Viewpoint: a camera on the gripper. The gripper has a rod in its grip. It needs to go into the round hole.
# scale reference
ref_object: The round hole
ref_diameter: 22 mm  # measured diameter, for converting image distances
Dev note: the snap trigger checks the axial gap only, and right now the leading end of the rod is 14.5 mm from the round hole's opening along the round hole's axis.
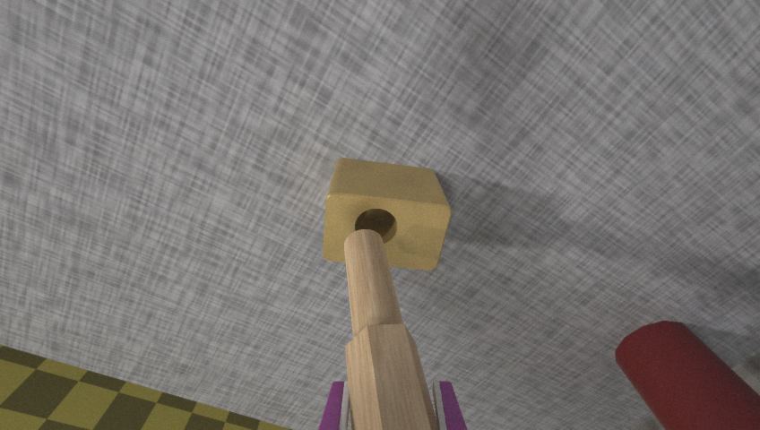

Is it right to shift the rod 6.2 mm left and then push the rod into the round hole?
No. That move goes the wrong way. Swing the rod's rear end 7.8° left and 6.5° towards the camera, pivoting on its tip. Shift the rod 6.2 mm right. Then slide it straight in.
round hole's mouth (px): (376, 227)
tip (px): (363, 244)
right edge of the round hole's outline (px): (397, 227)
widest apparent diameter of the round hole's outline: 43 px
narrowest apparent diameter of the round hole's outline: 36 px
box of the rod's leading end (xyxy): [343, 229, 382, 259]
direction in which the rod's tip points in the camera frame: [-0.16, -0.58, 0.80]
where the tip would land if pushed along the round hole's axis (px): (364, 229)
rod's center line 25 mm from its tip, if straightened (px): (362, 278)
